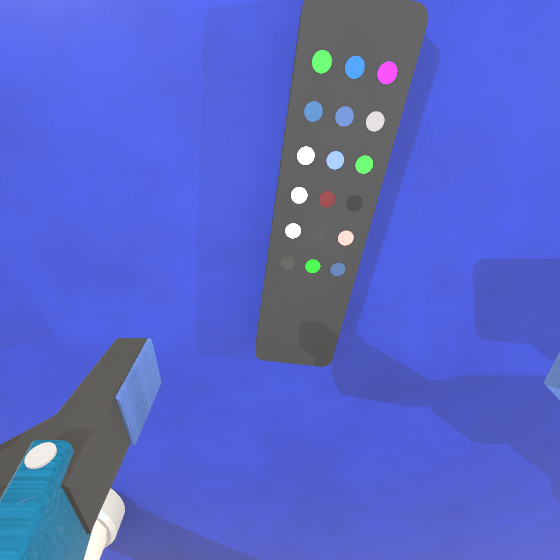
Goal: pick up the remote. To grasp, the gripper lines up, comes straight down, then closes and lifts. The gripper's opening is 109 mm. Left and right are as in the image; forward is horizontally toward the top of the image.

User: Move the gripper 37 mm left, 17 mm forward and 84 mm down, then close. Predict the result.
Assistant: A finger hits the remote on the way in.

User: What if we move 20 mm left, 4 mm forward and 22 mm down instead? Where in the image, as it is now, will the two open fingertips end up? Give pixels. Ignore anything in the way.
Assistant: [114, 304] and [448, 304]

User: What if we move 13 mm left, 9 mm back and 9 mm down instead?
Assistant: [129, 363] and [478, 363]

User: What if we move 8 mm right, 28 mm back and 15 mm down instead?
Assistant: [206, 392] and [515, 393]

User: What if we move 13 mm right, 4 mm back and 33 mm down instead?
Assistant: [222, 307] and [520, 307]
